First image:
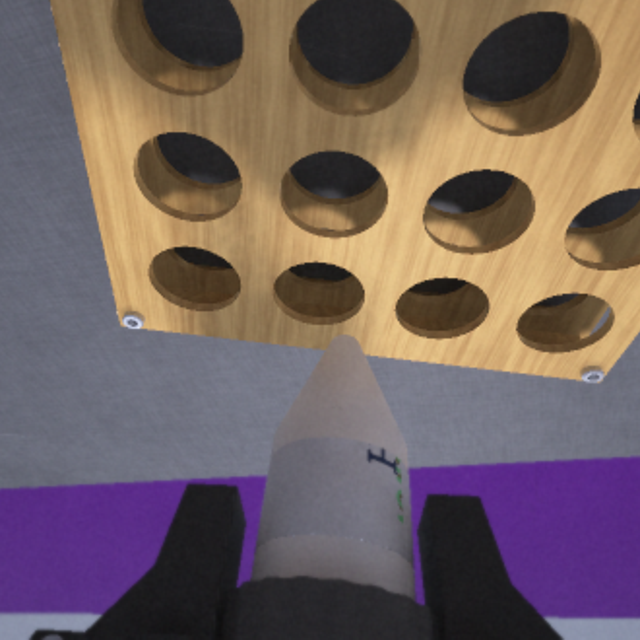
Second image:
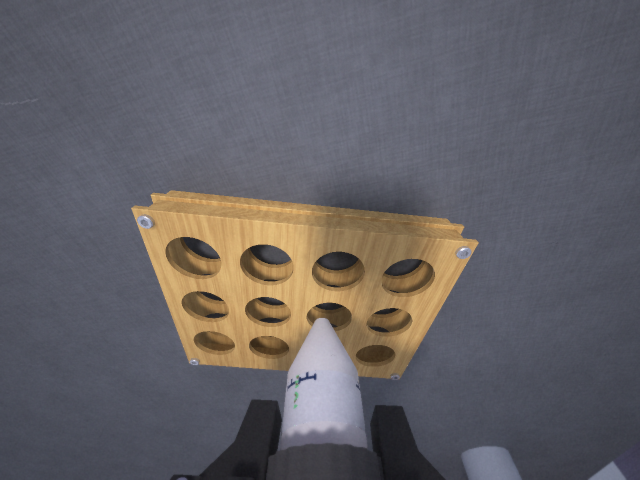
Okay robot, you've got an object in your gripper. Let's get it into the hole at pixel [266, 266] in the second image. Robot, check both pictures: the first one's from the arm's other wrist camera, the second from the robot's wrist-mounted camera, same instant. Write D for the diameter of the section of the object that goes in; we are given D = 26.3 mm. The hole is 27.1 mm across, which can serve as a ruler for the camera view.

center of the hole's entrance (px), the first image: (441, 310)
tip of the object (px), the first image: (345, 343)
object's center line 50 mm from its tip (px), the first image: (330, 626)
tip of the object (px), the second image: (321, 322)
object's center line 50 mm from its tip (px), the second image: (324, 469)
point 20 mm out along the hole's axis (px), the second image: (257, 296)
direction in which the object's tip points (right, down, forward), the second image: [-0.01, -0.56, 0.83]
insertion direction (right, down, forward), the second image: [0.02, -0.57, 0.82]
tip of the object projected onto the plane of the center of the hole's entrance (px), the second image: (322, 286)
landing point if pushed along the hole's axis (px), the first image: (346, 272)
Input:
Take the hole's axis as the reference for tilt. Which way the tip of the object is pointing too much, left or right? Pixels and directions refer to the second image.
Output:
It points too much to the left.
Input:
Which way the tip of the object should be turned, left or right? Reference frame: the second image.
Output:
It should be turned to the right.
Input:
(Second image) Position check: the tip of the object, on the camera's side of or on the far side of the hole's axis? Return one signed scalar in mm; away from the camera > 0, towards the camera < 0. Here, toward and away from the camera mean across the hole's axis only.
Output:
+9
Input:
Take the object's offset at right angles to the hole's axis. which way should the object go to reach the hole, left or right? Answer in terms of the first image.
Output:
right
